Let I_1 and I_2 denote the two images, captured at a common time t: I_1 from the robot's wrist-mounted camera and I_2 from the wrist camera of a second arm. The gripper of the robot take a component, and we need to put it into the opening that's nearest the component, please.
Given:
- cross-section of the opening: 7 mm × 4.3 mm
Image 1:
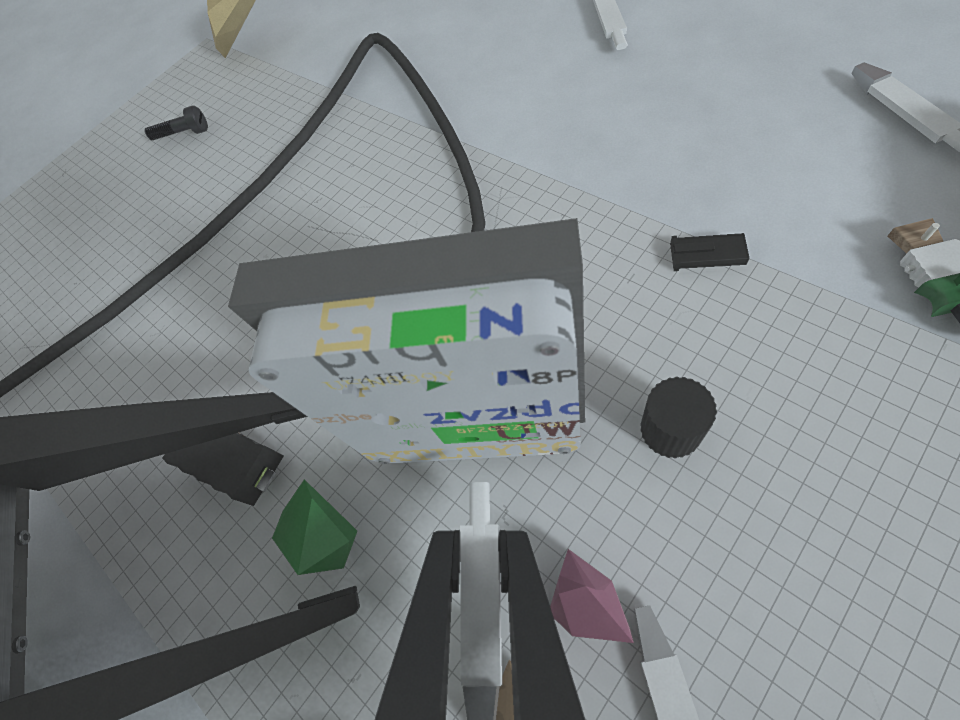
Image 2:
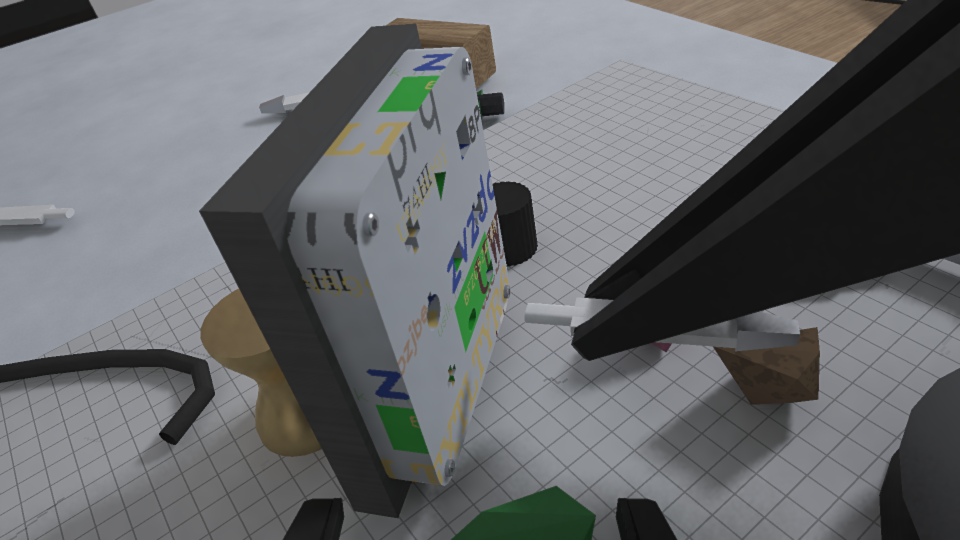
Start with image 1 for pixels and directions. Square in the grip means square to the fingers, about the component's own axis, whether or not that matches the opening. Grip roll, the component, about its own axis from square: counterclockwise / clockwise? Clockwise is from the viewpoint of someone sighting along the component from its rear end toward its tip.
Counterclockwise
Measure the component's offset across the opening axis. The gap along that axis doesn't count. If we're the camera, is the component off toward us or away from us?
toward us
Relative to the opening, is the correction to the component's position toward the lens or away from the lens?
Away from the lens
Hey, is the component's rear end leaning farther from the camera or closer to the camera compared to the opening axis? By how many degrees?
Farther, 1°
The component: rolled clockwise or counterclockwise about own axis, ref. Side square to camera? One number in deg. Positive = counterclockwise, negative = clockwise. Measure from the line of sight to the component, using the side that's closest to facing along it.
9
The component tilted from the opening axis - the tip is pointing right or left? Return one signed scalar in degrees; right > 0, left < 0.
0
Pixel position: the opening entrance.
[468, 439]
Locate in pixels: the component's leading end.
[479, 483]
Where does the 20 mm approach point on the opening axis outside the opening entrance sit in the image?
[468, 503]
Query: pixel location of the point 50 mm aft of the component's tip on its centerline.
[481, 676]
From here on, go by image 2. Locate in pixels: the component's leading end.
[526, 312]
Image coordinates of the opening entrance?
[472, 319]
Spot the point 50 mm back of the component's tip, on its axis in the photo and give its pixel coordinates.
[728, 327]
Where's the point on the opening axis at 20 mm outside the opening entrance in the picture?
[546, 324]
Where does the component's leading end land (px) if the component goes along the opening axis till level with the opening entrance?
[475, 309]
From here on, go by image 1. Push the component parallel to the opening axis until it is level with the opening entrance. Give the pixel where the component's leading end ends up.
[479, 438]
